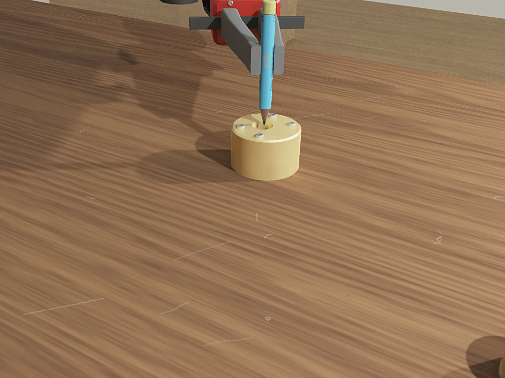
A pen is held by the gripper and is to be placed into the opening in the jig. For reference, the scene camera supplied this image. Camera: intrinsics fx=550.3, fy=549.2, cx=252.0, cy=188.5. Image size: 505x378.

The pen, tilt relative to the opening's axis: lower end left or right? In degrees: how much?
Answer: 0°
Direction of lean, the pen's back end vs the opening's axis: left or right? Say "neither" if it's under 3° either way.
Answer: neither
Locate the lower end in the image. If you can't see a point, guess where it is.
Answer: [264, 124]
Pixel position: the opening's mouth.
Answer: [262, 125]
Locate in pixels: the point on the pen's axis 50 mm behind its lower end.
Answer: [266, 67]
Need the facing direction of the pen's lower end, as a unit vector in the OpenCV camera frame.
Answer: [-0.03, 0.86, 0.50]
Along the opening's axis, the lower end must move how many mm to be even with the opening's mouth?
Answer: 0 mm
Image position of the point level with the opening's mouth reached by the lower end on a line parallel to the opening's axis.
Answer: [264, 124]
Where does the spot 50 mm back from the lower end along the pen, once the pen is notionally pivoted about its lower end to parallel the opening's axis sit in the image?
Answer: [266, 67]
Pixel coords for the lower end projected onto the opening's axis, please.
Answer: [262, 125]
